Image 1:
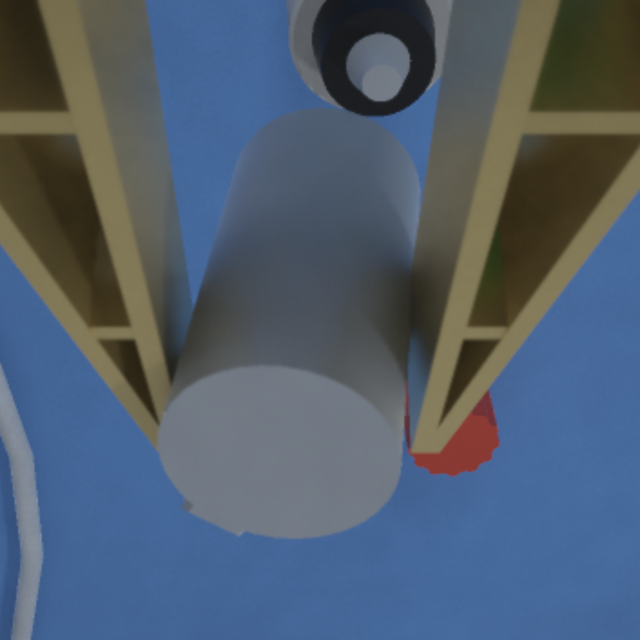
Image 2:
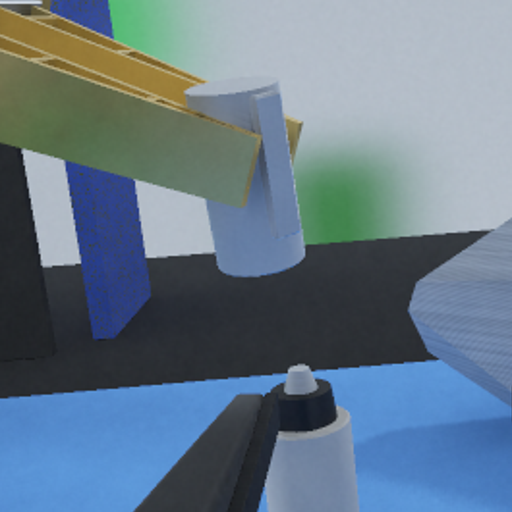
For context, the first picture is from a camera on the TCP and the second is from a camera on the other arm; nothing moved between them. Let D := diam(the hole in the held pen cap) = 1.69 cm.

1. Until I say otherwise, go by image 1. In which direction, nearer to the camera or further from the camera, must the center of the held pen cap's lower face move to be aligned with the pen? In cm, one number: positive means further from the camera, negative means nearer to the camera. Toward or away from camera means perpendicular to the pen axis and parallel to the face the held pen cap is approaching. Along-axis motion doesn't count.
0.36
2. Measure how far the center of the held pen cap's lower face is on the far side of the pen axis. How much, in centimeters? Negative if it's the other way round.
-0.36
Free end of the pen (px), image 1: (381, 83)
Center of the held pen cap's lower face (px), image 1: (326, 192)
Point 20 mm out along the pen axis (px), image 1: (397, 170)
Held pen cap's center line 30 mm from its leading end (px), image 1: (291, 388)
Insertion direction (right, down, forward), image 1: [-0.03, -0.69, 0.72]
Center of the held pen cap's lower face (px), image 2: (262, 260)
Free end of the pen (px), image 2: (298, 368)
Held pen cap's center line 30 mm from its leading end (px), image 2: (238, 124)
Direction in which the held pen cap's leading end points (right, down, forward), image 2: [0.10, 0.92, 0.37]
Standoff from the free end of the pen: 2.78 cm
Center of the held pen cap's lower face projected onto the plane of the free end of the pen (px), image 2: (276, 380)
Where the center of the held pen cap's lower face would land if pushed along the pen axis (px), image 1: (314, 66)
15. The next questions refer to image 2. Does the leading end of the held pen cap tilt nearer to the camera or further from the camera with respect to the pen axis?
Further
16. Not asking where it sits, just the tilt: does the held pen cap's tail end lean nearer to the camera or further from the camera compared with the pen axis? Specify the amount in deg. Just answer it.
Nearer, 8 degrees
